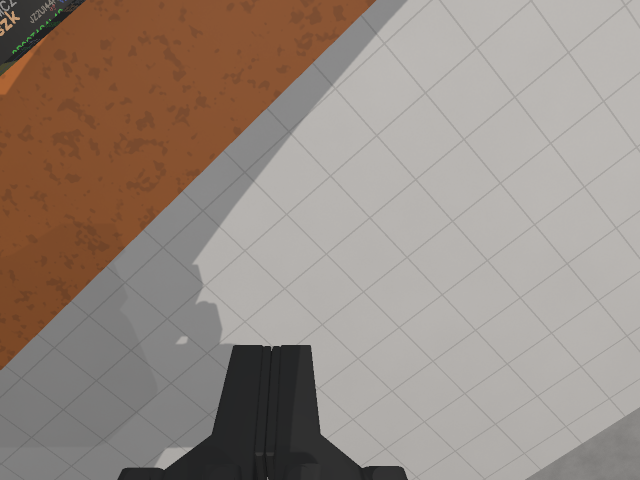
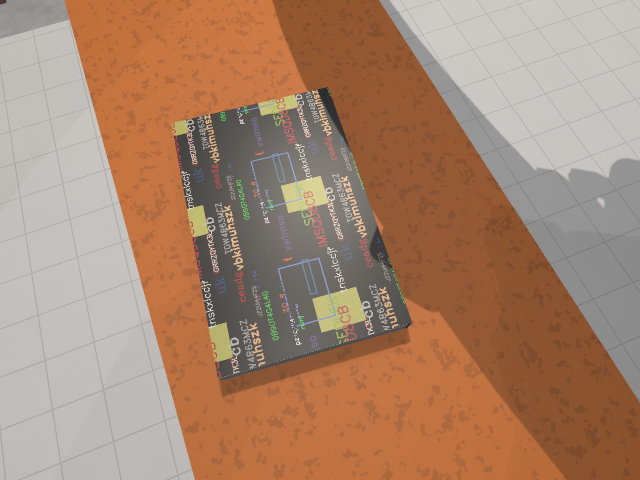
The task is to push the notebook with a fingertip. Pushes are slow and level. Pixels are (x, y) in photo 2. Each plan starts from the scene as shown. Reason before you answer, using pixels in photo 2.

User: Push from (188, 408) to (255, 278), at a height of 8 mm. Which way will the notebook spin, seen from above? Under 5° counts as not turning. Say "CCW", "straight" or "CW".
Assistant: Center of mass: (281, 218)
Looking along the push, its line passes 3 mm right of the center of mass.
The fingertip meets that side 51° from head-on, so it slides along it, and the force ends up right of the center of mass.
That turns it counterclockwise.
Answer: CCW

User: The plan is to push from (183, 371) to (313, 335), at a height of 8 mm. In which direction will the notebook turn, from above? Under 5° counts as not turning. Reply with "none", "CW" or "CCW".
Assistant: Center of mass: (281, 218)
Looking along the push, its line passes 67 mm right of the center of mass.
Pushing on the right turns it counterclockwise.
Answer: CCW

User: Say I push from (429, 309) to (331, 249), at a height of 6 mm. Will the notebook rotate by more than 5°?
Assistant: Center of mass: (281, 218)
The line of the push goes through the center of mass.
The fingertip meets that side 49° from head-on, so it slides along it, and the force ends up left of the center of mass.
That turns it clockwise.
Answer: Yes

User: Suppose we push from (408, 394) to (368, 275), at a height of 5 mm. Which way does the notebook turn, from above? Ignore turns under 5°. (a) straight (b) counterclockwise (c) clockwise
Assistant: Center of mass: (281, 218)
Looking along the push, its line passes 37 mm right of the center of mass.
Pushing on the right turns it counterclockwise.
Answer: b

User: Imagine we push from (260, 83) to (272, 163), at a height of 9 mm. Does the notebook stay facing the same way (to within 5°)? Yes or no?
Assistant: Center of mass: (281, 218)
The line of the push goes through the center of mass.
That leaves almost no lever to turn it.
Answer: Yes

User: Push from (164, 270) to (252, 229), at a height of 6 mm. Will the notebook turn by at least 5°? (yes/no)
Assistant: Center of mass: (281, 218)
Looking along the push, its line passes 1 mm left of the center of mass.
That leaves almost no lever to turn it.
Answer: no
